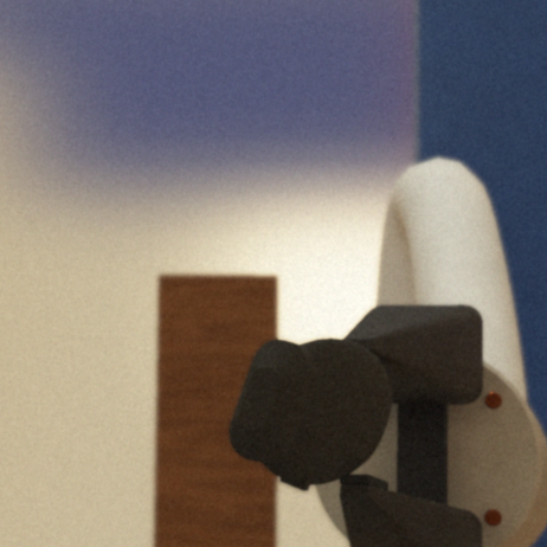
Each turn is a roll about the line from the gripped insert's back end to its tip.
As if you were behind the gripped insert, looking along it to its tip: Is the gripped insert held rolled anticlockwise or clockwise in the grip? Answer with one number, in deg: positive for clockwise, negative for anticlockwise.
-20
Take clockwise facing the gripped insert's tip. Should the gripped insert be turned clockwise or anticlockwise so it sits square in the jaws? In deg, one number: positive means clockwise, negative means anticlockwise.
-20
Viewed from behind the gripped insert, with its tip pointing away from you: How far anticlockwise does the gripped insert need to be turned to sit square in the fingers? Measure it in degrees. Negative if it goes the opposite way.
-20
